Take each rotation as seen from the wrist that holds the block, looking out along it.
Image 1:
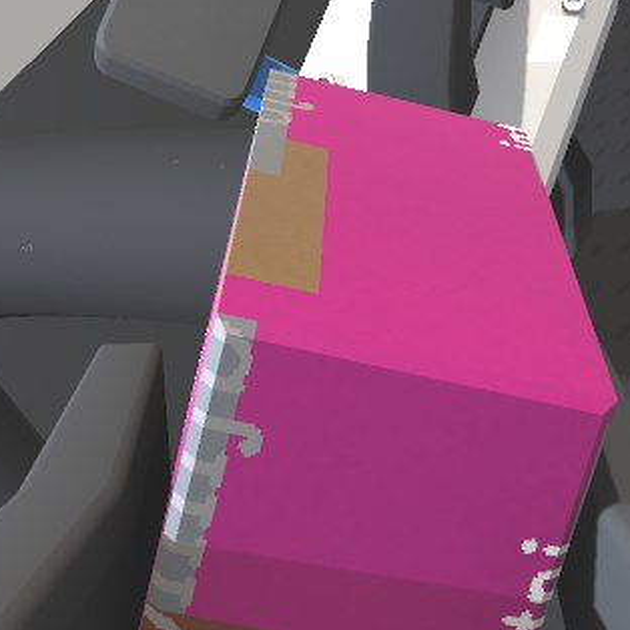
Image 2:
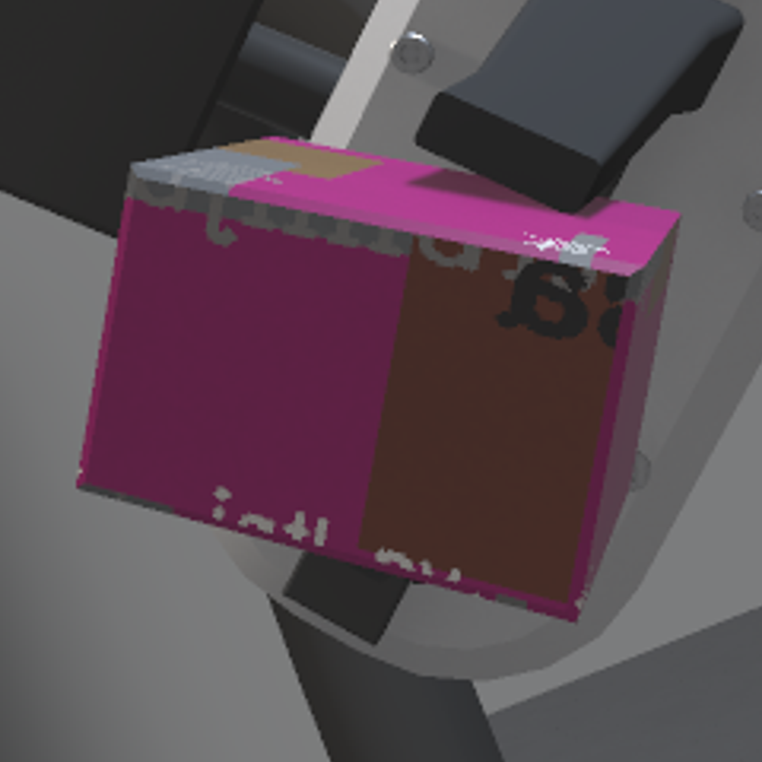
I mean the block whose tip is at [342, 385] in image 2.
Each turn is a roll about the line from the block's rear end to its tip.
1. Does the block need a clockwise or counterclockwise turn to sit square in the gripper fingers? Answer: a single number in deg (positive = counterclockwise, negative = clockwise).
+15
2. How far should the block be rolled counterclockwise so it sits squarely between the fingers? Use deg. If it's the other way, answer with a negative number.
+15
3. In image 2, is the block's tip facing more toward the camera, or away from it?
toward
